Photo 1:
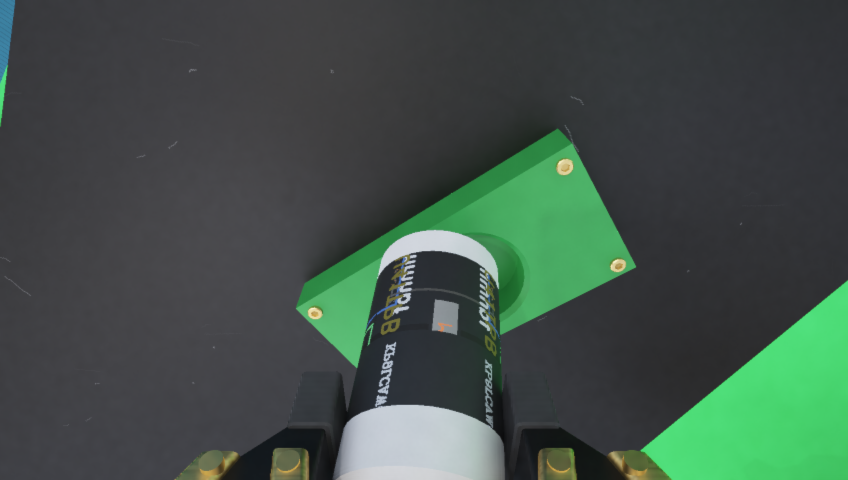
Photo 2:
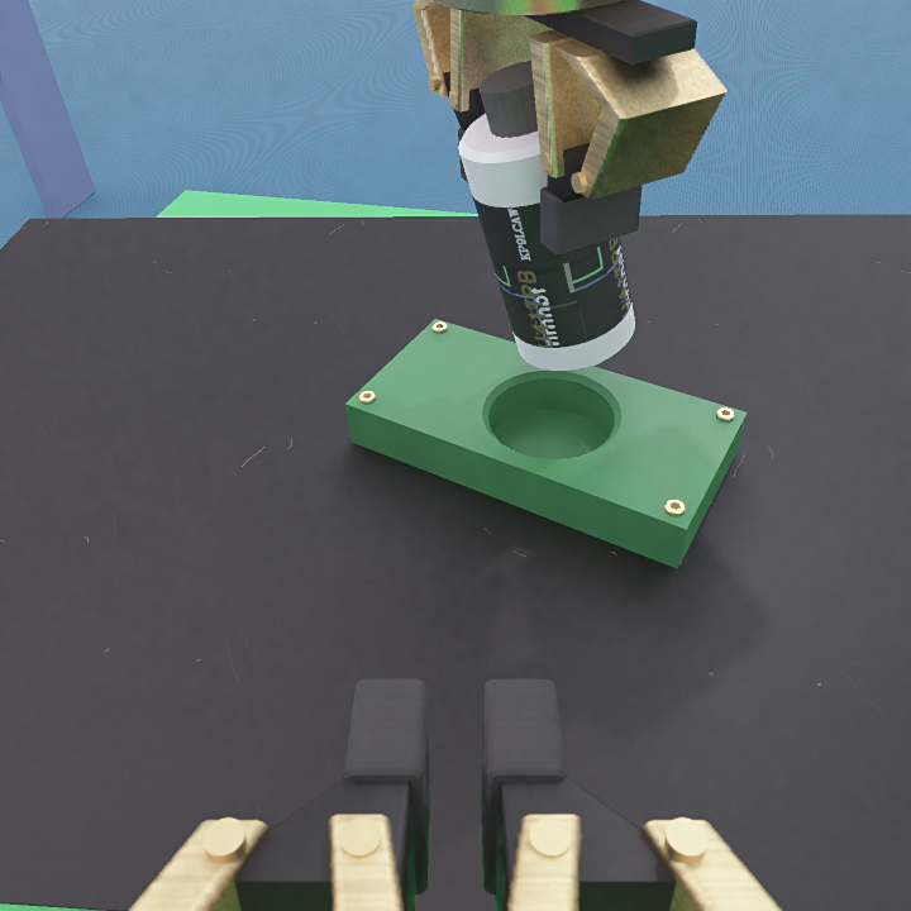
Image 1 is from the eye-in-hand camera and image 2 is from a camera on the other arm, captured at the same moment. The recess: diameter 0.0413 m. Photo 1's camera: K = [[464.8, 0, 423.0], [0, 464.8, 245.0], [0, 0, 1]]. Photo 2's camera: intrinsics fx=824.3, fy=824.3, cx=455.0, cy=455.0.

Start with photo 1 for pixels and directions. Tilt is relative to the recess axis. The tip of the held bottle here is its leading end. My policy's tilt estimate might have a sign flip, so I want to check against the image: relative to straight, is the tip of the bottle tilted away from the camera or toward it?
The tip is tilted toward the camera.
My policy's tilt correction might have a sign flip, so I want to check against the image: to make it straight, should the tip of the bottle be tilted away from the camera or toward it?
The tip should be tilted away from the camera.
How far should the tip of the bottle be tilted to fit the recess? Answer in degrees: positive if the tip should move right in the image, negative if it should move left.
-8°
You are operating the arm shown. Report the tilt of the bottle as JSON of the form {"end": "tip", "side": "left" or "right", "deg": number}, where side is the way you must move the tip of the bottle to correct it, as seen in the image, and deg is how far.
{"end": "tip", "side": "left", "deg": 8}
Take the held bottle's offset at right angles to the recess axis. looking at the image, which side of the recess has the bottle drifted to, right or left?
left
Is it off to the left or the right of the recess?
left
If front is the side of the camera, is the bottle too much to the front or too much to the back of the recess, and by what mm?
Too much to the front, 19 mm.
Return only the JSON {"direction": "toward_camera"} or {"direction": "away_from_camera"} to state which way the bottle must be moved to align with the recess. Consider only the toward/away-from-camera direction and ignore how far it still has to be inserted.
{"direction": "away_from_camera"}
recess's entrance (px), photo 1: (471, 284)
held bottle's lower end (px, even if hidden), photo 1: (438, 270)
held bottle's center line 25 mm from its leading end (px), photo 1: (433, 330)
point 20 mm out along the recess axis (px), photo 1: (477, 317)
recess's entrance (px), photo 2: (551, 412)
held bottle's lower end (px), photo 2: (576, 337)
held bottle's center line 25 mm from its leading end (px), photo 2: (561, 273)
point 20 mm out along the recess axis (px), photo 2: (553, 362)
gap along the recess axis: 16 mm
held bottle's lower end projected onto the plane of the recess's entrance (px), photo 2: (573, 375)
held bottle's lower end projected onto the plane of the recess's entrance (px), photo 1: (437, 247)
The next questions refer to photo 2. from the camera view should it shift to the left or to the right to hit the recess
to the left
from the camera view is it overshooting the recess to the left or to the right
to the right
